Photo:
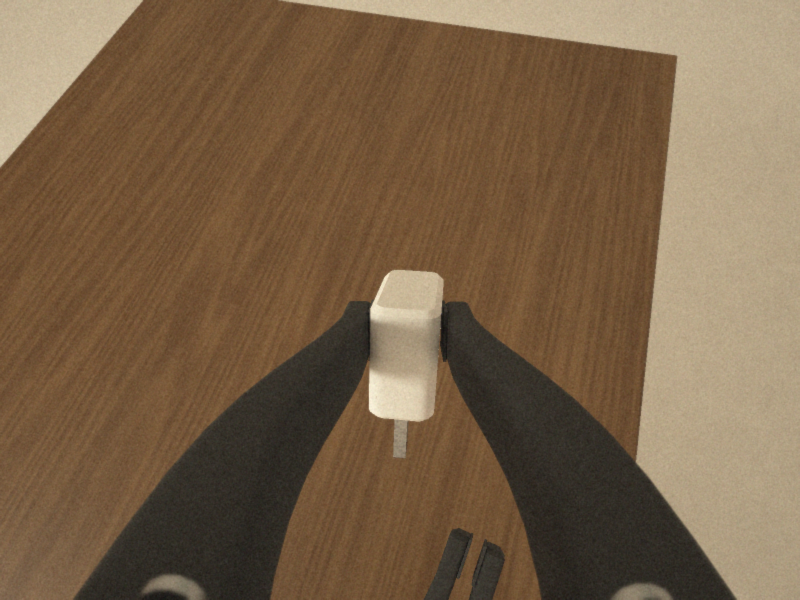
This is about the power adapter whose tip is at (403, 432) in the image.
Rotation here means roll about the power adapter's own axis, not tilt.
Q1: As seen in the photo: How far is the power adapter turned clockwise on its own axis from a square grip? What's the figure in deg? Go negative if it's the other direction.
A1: +5
